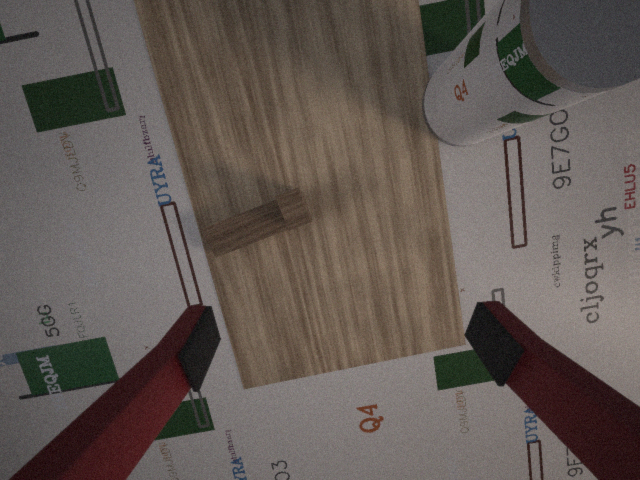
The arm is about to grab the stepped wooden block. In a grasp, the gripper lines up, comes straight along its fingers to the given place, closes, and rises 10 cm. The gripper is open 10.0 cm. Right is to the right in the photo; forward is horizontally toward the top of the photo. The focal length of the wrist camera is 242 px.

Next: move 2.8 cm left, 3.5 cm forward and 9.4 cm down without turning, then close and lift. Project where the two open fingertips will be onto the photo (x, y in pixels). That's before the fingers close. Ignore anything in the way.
[228, 219] and [360, 218]

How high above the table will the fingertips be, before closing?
4.4 cm

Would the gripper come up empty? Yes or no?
Yes
